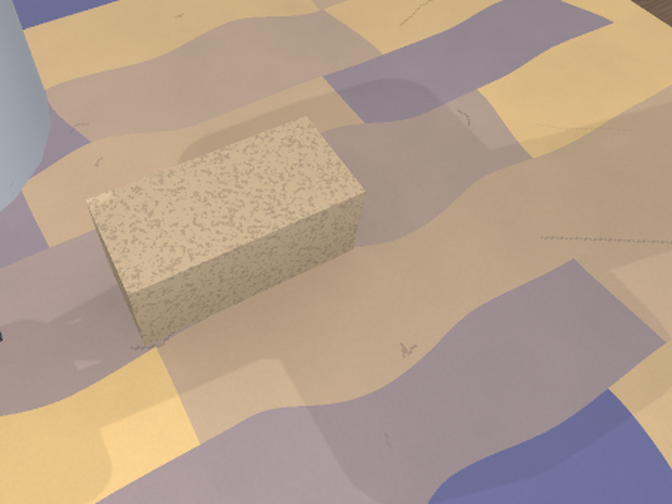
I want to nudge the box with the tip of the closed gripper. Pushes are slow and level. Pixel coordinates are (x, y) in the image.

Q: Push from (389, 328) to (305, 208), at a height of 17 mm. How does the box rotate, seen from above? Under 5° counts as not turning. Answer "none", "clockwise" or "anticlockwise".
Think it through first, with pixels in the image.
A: In the image, it goes mostly up.
The center of mass is at (228, 226). Projected to the push's height, it's at (228, 220).
The push's line passes right of the center of mass.
Pushing up, right of the center of mass, turns it counterclockwise.
Answer: anticlockwise
